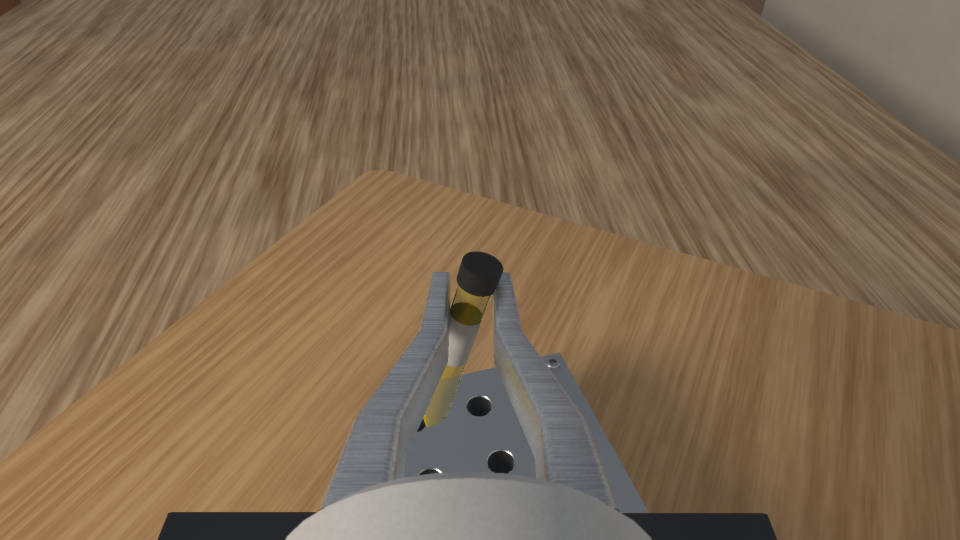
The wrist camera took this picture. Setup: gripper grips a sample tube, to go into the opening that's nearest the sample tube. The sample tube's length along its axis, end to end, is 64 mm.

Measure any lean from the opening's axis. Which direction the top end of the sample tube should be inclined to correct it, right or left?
It should be inclined to the left.
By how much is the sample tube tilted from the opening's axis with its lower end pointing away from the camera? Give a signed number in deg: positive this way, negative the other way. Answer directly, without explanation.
-0.3
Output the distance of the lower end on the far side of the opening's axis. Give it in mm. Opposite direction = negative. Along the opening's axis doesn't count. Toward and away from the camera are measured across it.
0.4
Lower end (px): (429,424)
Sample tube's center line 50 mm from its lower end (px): (468,306)
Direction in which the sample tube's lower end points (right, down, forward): [-0.26, 0.77, 0.59]
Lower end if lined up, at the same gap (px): (426,426)
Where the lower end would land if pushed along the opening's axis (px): (432,479)
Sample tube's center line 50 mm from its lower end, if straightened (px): (421,306)
